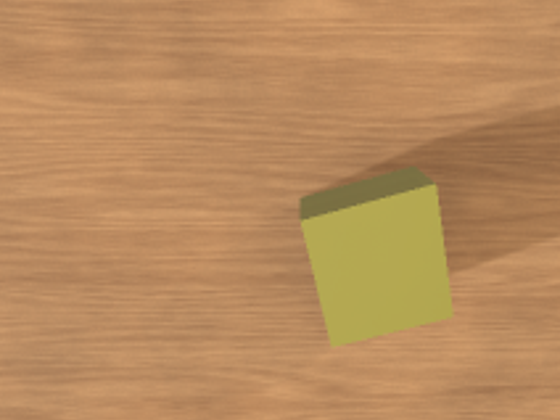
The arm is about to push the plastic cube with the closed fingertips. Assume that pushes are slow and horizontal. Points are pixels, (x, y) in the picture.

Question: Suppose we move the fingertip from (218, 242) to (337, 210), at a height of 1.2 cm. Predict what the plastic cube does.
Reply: It slides, and turns clockwise by about 30° (seen from above).
